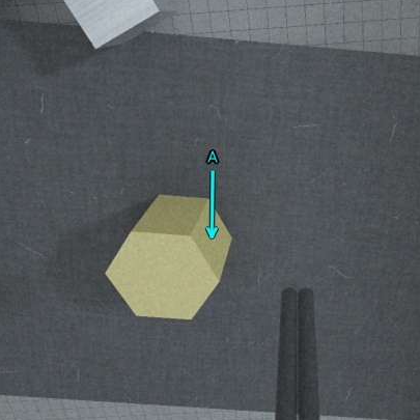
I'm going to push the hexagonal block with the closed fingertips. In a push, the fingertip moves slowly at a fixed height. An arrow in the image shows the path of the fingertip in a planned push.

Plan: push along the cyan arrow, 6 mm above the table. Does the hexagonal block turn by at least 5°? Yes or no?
Yes
